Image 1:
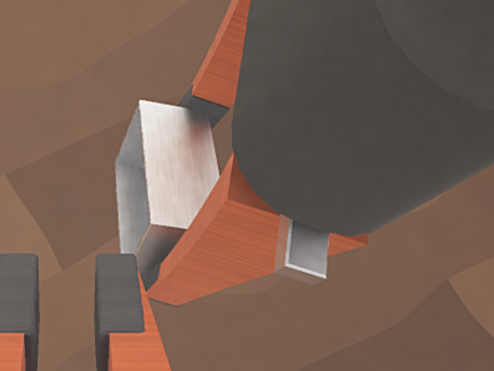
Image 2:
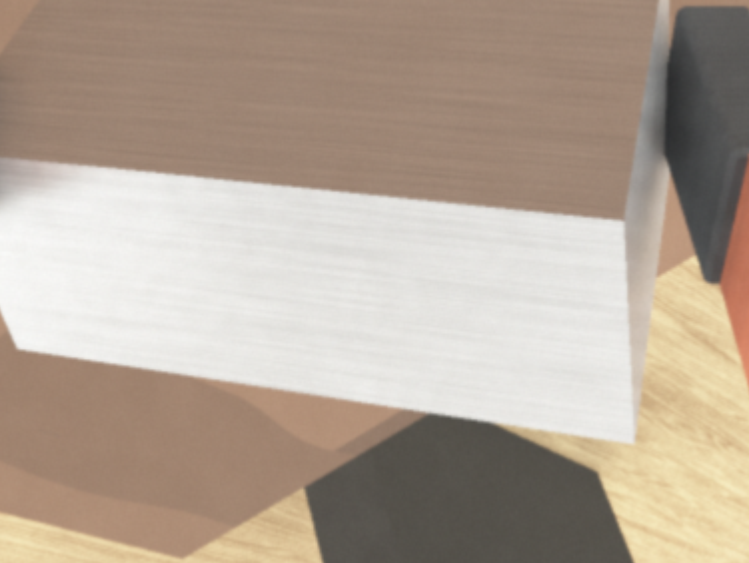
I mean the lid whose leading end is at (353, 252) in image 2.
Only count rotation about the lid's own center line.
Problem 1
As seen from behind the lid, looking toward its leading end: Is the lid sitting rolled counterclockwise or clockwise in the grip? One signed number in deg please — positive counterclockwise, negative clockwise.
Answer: -16.8

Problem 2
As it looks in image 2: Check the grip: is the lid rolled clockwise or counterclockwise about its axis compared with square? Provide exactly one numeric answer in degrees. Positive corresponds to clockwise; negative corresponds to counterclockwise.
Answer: 16.8

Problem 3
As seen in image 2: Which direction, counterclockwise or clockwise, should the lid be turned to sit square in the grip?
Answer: Counterclockwise

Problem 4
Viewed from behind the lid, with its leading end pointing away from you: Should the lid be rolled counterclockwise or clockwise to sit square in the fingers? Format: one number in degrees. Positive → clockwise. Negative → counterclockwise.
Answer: -16.8
